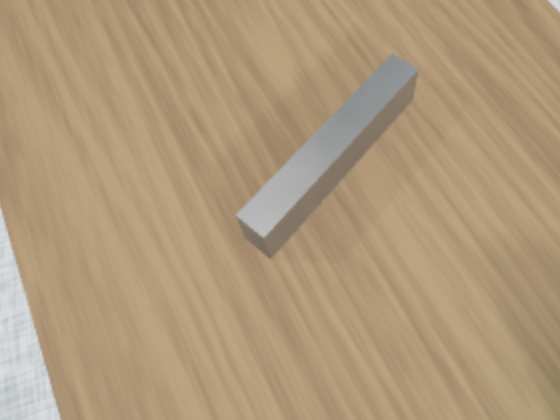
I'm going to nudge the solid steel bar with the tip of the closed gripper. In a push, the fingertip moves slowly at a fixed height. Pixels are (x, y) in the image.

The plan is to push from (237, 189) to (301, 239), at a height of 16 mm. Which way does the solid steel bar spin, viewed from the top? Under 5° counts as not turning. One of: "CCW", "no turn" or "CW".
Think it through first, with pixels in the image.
In the image, it goes mostly right.
The center of mass is at (334, 150).
The push's line passes below the center of mass.
Pushing right, below the center of mass, turns it counterclockwise.
Answer: CCW
